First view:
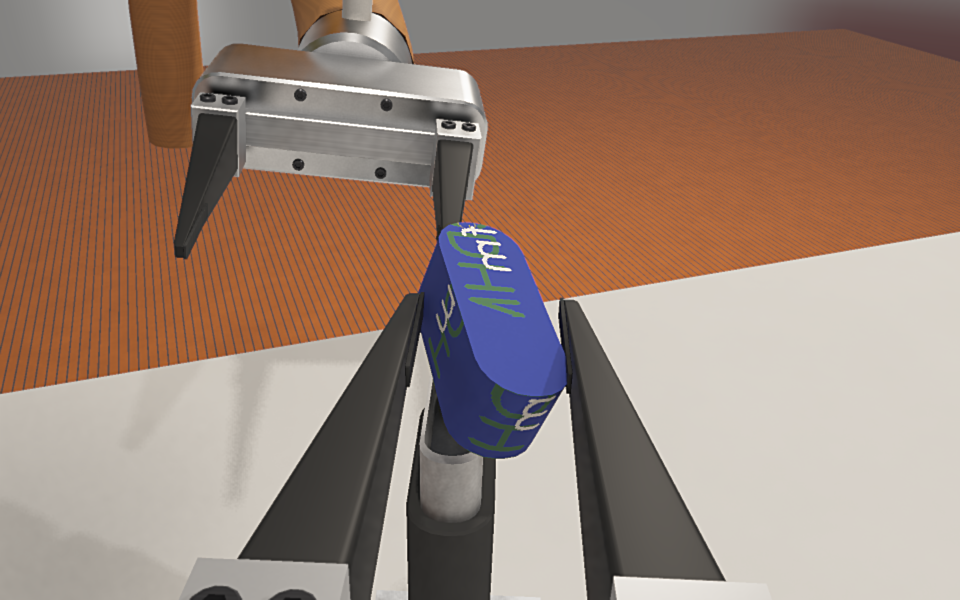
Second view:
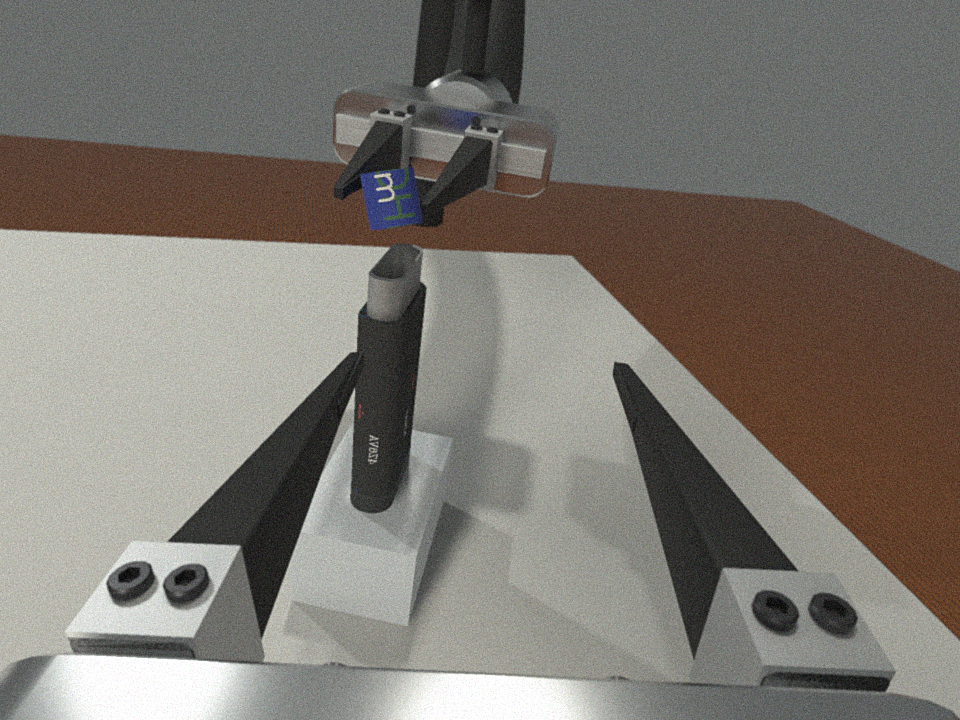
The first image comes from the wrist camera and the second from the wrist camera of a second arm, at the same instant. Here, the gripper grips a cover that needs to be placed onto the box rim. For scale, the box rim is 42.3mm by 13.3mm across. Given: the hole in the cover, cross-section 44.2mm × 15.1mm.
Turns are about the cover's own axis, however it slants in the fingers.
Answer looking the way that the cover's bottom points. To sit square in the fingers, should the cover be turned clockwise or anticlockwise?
clockwise
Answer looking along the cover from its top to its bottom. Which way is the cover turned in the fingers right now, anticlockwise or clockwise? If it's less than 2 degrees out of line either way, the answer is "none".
anticlockwise
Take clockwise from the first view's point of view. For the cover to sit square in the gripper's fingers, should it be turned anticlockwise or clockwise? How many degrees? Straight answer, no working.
clockwise, 17 degrees
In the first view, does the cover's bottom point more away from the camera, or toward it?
away
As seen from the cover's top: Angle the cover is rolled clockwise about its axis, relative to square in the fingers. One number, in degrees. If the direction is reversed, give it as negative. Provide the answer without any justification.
-17
